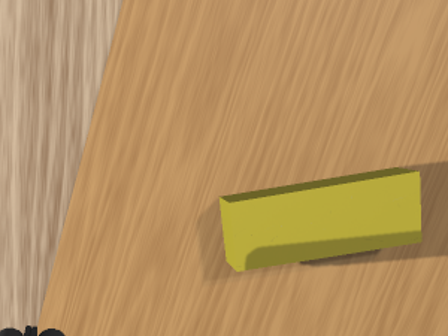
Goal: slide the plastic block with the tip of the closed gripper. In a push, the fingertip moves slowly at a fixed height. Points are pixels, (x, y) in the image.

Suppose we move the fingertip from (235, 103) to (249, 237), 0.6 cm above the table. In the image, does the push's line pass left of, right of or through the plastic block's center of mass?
Left of it

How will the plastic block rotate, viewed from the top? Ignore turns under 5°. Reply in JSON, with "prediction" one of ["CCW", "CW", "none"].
{"prediction": "CCW"}
